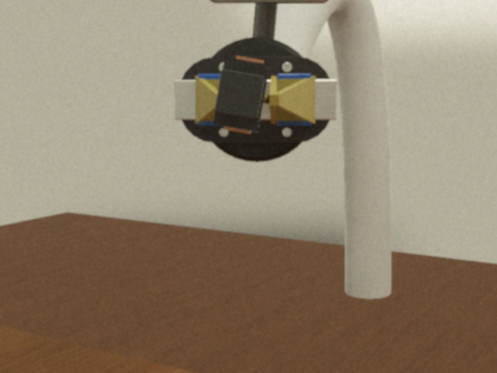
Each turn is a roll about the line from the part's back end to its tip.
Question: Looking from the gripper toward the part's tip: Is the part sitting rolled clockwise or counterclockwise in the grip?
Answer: counterclockwise

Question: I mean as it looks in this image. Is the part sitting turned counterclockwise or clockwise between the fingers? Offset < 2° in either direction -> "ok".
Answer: clockwise
